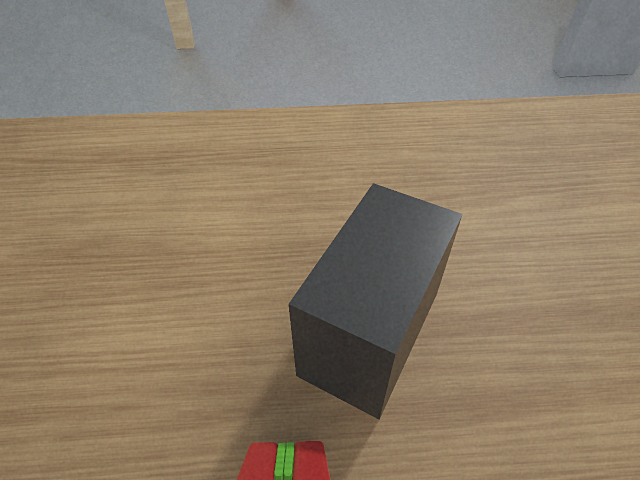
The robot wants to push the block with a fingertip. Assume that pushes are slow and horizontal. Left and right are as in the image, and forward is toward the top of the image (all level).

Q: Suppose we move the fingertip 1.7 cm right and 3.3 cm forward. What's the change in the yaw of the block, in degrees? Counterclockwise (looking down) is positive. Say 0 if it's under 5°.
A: 0

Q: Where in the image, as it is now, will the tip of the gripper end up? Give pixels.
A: (341, 364)

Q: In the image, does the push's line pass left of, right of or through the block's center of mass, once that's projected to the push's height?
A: Through it

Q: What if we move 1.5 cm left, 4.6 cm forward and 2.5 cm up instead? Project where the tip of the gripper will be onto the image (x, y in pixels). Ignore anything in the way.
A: (241, 291)
